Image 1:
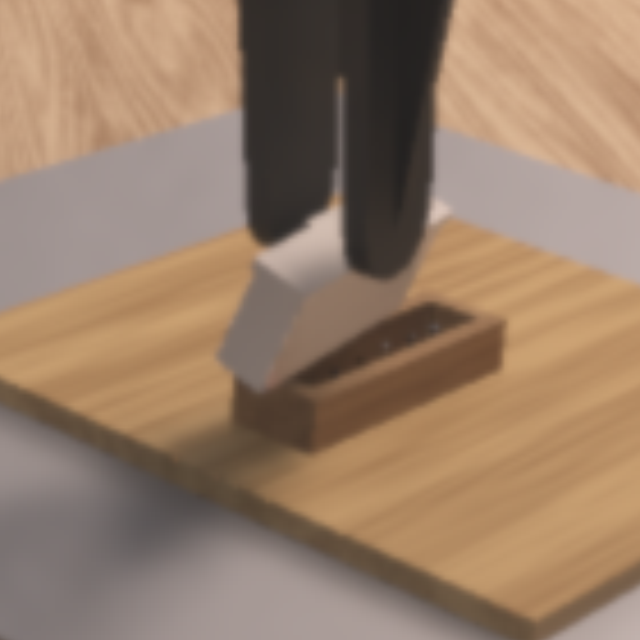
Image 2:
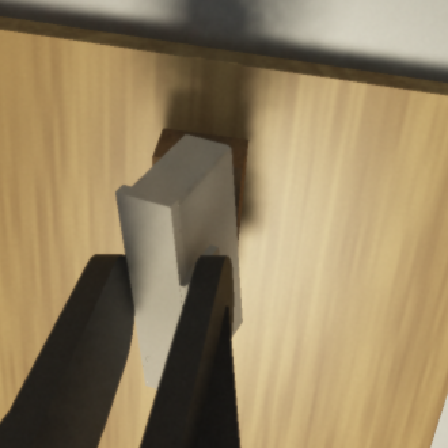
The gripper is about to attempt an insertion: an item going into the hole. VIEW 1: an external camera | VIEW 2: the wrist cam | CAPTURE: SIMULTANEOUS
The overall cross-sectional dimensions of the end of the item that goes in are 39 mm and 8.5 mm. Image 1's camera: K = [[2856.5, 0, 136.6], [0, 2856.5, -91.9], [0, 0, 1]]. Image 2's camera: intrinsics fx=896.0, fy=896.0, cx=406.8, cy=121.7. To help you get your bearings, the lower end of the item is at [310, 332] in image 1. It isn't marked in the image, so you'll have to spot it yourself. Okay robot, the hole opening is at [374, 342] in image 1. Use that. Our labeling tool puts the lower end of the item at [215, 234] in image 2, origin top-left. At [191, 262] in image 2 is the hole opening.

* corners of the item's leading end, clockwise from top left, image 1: [211, 359], [356, 274], [401, 308], [259, 396]
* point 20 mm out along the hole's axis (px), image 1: [388, 211]
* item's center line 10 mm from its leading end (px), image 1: [336, 278]
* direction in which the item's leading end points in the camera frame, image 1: [-0.34, 0.83, 0.44]
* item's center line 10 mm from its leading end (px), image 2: [184, 271]
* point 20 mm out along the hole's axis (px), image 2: [167, 350]
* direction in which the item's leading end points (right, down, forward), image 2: [0.33, -0.50, 0.80]
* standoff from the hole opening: 2.7 mm
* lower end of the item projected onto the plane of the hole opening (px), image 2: [218, 223]
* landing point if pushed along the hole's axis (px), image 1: [308, 350]
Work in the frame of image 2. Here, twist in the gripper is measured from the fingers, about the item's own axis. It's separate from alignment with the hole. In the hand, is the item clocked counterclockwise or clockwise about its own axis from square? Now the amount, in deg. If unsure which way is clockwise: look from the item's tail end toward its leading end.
0°
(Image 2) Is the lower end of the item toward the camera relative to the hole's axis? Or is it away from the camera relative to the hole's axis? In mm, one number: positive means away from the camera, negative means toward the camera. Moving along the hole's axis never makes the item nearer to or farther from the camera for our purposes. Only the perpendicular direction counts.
-10.4
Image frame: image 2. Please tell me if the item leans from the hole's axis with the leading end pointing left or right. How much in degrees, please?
20° right
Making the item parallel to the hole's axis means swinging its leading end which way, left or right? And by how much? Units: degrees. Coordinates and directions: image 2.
20° left
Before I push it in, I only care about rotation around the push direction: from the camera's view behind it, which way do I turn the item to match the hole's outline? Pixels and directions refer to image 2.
Clockwise
